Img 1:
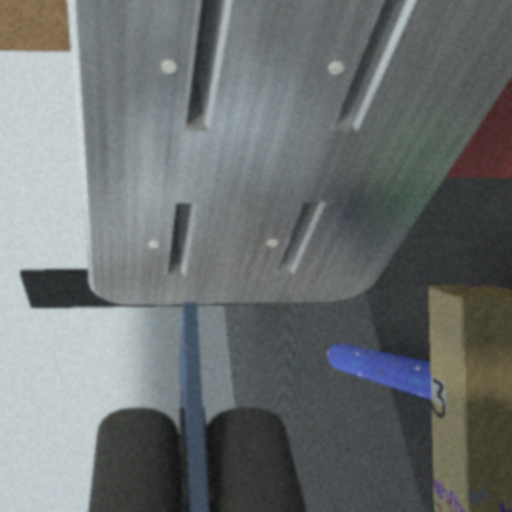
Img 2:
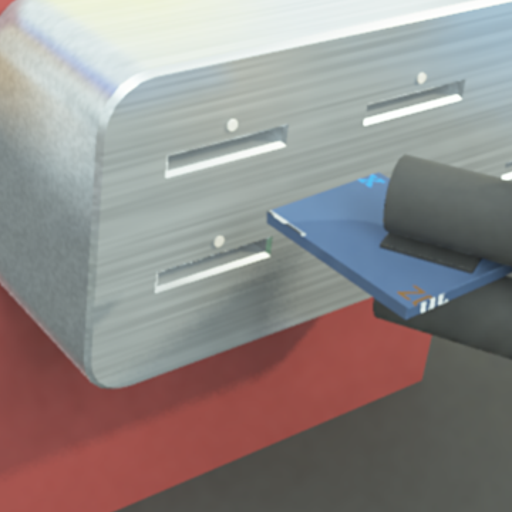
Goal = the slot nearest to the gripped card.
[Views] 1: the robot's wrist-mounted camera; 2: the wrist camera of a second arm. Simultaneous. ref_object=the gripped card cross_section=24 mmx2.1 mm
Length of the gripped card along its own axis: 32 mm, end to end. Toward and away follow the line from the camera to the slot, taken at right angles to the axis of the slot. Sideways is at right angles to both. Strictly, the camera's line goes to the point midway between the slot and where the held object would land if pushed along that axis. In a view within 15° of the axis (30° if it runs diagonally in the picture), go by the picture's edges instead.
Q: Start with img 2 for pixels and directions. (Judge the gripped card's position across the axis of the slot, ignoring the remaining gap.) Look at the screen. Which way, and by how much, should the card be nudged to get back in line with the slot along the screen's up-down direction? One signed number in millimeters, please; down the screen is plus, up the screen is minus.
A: +2.9 mm
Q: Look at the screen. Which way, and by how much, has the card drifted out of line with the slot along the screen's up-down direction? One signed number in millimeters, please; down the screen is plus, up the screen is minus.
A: -2.9 mm
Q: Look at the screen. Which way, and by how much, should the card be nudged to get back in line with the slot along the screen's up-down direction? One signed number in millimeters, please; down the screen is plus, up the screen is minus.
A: +2.9 mm
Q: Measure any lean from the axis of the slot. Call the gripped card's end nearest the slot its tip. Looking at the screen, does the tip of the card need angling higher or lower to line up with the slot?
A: Higher
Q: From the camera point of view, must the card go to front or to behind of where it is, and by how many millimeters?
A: To front, 2.8 mm
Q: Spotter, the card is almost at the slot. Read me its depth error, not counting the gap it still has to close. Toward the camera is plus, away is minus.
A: -2.8 mm
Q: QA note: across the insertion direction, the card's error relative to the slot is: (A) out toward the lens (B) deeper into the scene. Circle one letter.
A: B
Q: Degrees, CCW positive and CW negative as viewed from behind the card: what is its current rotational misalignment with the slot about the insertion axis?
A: 3°
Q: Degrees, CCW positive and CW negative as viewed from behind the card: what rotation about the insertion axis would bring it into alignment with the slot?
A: -3°
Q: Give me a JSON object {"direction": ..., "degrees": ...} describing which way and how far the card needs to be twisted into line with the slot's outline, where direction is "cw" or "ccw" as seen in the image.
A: {"direction": "cw", "degrees": 3}
